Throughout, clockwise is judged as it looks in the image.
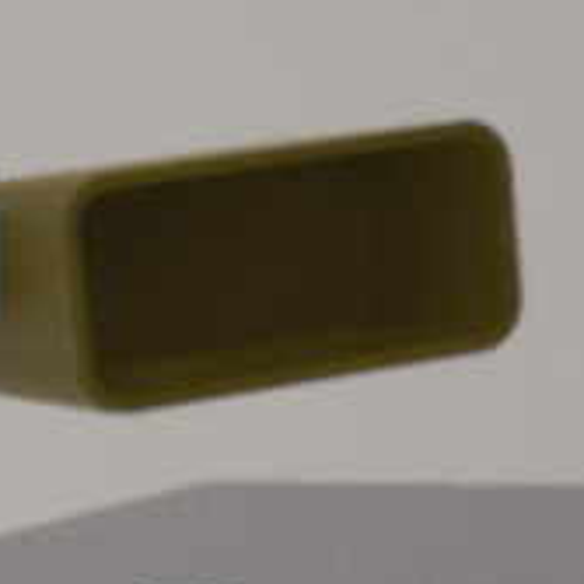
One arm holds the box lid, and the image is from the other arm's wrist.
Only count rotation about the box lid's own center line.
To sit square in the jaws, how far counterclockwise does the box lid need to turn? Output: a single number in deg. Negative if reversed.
-7.6
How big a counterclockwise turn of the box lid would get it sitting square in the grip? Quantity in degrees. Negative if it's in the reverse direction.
-7.6
